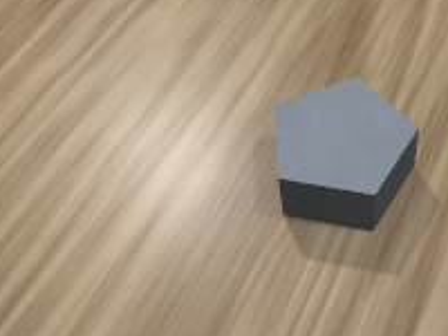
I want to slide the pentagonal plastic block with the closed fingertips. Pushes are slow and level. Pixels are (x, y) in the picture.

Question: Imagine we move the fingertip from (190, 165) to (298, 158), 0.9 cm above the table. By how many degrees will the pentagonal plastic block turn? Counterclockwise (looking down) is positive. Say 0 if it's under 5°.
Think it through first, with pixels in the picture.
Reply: In the picture, it goes mostly right.
The center of mass is at (340, 154).
The push's line passes through the center of mass.
Pushing right, through the center of mass, slides it with almost no turn.
Answer: 0
